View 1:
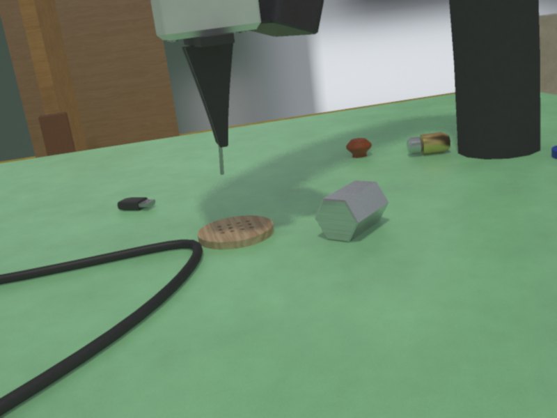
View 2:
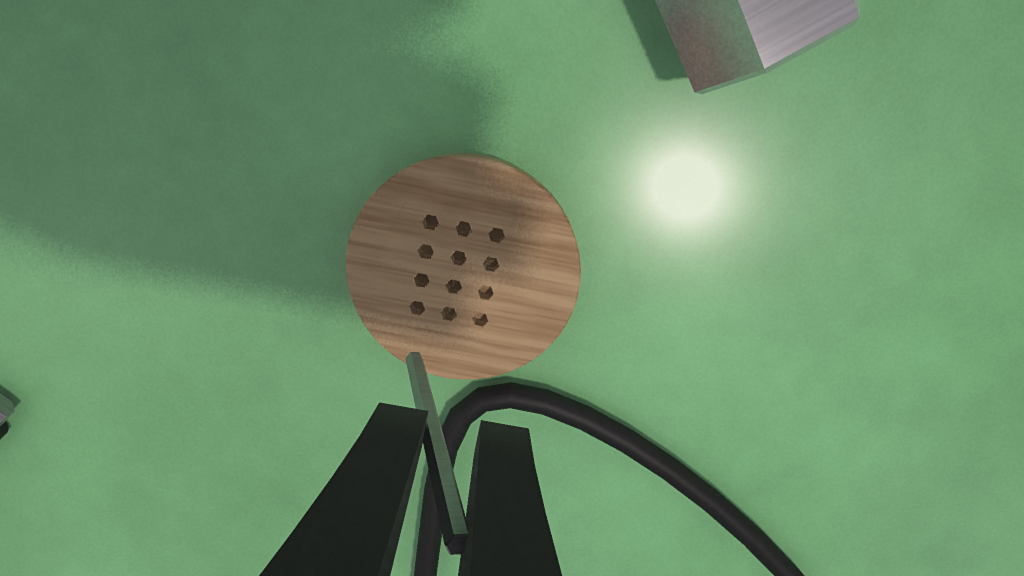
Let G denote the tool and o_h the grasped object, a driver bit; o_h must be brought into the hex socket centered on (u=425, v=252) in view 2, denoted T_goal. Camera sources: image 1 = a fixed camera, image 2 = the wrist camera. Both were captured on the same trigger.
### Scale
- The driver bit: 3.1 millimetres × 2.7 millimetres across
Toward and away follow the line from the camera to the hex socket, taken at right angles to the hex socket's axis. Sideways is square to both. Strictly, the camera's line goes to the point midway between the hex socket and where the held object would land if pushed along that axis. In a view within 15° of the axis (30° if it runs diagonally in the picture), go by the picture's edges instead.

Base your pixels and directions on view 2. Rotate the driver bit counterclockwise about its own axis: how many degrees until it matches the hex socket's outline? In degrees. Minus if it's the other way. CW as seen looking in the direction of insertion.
0

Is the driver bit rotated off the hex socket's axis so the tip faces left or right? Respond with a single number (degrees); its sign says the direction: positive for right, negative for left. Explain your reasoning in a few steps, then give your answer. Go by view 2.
Tip at (414, 358)
30 mm back along its center line: (438, 459)
If it were straight, that would be at (374, 463)
The difference has a component of 56.4 px right
At about 7.77 px/mm, that's 56.4 / 7.77 = 7.3 mm
Its tail end leans asin(7.3 / 30) = 14° that way, so its tip points left
Answer: -14

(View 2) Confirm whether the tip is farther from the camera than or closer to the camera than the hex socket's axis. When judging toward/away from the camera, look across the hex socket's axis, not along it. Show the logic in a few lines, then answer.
View 2: tip at (414, 358), hex socket at (425, 252)
View 1: tip at (222, 174), hex socket at (238, 223)
Let g be the gap along the axis, d the offset away from view 2's camera, and s the offset to the right in view 2
s ≈ 6.6 mm
In view 2 it looks 17.6 mm out along the axis: 0.31 g + 0.95 d - 0.07 s = 17.6
In view 1 it looks 37.1 mm out along the axis: 0.95 g + 0.04 d - 0.31 s = 37.1
Solving: g = 41.0 mm, d = 5.6 mm
Answer: Farther
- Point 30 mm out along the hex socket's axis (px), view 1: (232, 185)
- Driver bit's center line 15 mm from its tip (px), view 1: (221, 155)
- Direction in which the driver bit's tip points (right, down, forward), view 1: [0.01, 0.85, 0.53]
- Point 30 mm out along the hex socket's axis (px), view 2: (402, 295)
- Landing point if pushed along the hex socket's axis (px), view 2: (442, 283)
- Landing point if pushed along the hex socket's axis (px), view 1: (230, 226)

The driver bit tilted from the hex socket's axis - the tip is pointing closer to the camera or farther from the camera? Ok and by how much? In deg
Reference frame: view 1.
15 degrees farther

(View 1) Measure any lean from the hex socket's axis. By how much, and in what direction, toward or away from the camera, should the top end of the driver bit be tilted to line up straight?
15° away from the camera
